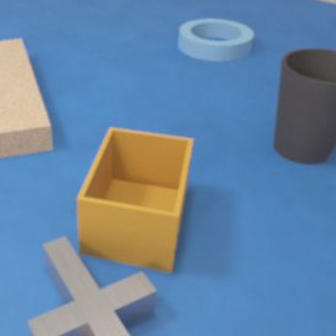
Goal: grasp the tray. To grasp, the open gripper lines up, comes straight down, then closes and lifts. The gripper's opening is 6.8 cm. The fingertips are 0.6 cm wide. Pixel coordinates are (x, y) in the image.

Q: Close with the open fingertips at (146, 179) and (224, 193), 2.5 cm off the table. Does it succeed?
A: Yes
